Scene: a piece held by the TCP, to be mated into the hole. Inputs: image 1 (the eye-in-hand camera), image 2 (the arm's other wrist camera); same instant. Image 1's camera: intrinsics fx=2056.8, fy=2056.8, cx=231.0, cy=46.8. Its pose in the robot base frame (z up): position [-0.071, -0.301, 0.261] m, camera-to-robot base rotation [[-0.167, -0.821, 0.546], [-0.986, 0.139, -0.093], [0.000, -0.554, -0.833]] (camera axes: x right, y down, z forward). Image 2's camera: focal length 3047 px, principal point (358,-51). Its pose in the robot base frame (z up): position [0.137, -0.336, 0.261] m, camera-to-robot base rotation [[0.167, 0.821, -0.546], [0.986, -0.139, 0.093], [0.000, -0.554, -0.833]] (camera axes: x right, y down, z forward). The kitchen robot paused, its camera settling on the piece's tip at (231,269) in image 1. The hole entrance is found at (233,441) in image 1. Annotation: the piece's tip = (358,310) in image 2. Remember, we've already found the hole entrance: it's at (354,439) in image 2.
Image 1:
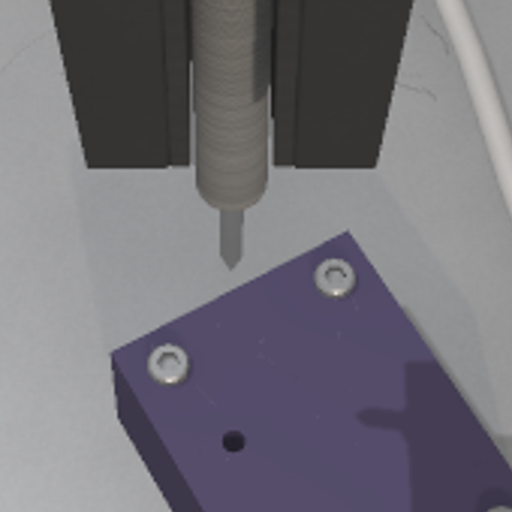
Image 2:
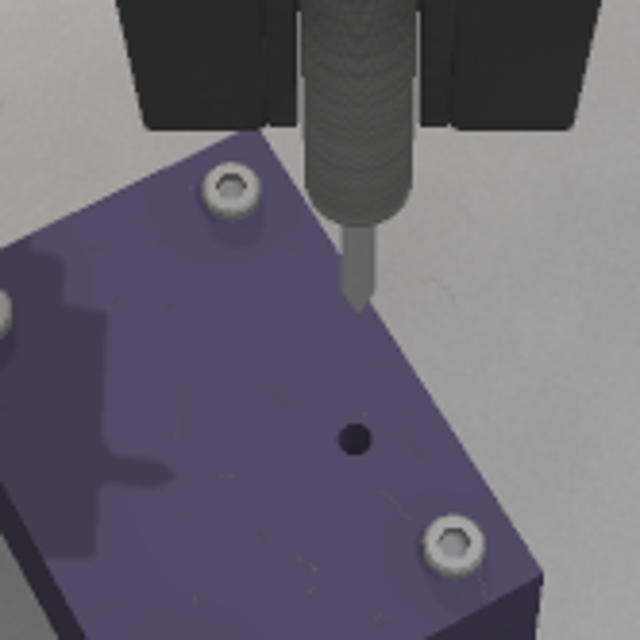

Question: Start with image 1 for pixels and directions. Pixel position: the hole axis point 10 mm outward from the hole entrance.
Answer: (234,408)
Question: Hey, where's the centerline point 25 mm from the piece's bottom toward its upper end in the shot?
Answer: (231,155)
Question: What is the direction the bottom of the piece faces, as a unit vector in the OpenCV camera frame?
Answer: [0.00, 0.55, 0.83]
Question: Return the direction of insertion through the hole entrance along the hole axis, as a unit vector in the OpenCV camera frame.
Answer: [0.00, 0.55, 0.83]
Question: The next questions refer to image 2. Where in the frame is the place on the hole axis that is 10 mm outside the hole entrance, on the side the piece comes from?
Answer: (354,388)
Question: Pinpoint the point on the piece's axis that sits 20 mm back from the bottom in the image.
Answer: (358,179)
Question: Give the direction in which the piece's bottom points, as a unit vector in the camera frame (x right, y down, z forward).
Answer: [0.00, 0.55, 0.83]
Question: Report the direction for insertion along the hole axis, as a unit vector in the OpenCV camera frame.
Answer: [0.00, 0.55, 0.83]
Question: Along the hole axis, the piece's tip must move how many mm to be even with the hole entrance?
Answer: 35.4 mm
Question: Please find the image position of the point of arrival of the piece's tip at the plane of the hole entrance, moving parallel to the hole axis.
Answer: (358,500)
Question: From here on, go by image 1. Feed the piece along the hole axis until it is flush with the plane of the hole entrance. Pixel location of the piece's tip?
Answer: (231,399)
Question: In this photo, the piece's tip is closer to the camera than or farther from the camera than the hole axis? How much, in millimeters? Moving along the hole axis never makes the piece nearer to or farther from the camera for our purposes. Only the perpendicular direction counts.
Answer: 5.6 mm farther
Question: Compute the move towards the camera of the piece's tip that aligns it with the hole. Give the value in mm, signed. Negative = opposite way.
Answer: 5.6
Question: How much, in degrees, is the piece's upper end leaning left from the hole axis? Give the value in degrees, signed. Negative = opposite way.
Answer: 0
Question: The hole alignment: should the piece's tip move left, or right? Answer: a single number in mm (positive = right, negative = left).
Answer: 0.3
